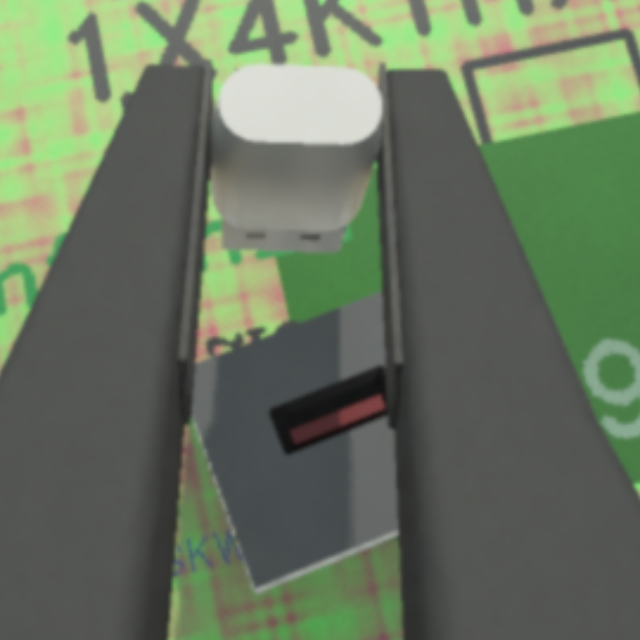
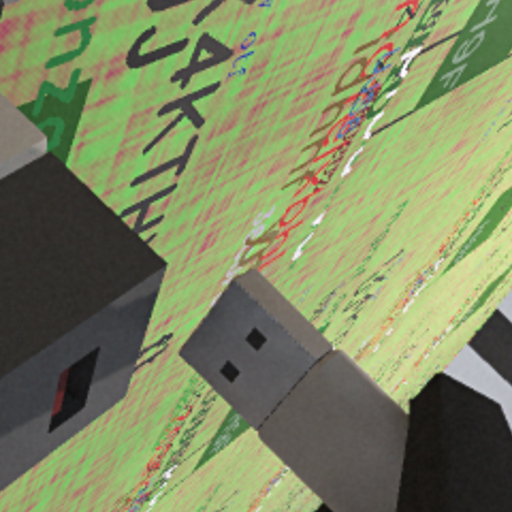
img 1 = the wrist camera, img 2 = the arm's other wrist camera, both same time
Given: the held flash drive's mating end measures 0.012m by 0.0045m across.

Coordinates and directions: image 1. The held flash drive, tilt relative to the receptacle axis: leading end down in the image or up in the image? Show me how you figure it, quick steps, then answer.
Leading end at [280, 230]
30 mm back along its center line: [296, 129]
If it were straight, that would be at [279, 142]
The difference has a component of 14.0 px up in the image
At about 11.7 px/mm, that's 14.0 / 11.7 = 1.2 mm
Its tail end leans asin(1.2 / 30) = 2° that way, so its leading end points down in the image
So: down

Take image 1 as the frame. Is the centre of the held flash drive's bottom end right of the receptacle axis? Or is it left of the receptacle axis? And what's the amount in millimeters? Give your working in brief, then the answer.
Leading end at [280, 230], receptacle at [334, 409]
Gap along the axis ≈ 1.5 mm
Pushed straight in, it lands at [280, 233]
Its miss has a component of 53.1 px left
Scale that way ≈ 9.94 px/mm
Offset = 53.1 / 9.94 = 5.3 mm
So: 5.3 mm left

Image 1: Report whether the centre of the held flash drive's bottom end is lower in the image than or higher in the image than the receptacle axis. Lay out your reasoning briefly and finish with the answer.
Leading end at [280, 230], receptacle at [334, 409]
Gap along the axis ≈ 1.5 mm
Pushed straight in, it lands at [280, 233]
Its miss has a component of 176.0 px up in the image
Scale that way ≈ 9.92 px/mm
Offset = 176.0 / 9.92 = 17.7 mm
So: higher

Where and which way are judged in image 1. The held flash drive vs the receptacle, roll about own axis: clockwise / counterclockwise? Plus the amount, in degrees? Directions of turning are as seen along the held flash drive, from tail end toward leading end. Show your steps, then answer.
Across its leading end, its midline runs from [221, 228] to [339, 232]
Matched to the receptacle, that would run from [225, 250] to [335, 210]
So it's rolled about 22° clockwise
So: 22° clockwise

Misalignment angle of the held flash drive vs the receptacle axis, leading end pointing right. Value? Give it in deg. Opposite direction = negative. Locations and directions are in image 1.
-3
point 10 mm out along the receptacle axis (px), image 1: [338, 397]
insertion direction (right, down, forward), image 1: [0.00, 0.33, 0.94]
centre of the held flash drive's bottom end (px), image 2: [214, 310]
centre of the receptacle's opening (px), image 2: [73, 391]
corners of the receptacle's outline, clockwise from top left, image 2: [60, 373], [101, 344], [84, 407], [47, 435]
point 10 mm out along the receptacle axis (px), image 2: [148, 464]
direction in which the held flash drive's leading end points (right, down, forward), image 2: [-0.71, -0.70, -0.01]
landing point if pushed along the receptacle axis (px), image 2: [205, 300]
